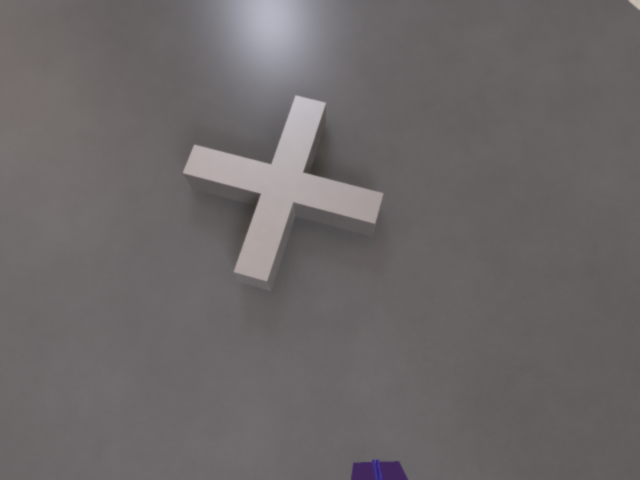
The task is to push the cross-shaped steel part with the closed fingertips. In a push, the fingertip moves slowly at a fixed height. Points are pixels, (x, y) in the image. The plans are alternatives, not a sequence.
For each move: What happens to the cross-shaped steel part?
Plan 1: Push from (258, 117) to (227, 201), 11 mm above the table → It slides, and turns counterclockwise by about 30° (seen from above).
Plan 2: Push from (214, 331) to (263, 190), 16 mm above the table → It slides, and turns clockwise by about 5° (seen from above).
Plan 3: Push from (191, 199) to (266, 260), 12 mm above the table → It slides, and turns counterclockwise by about 20° (seen from above).
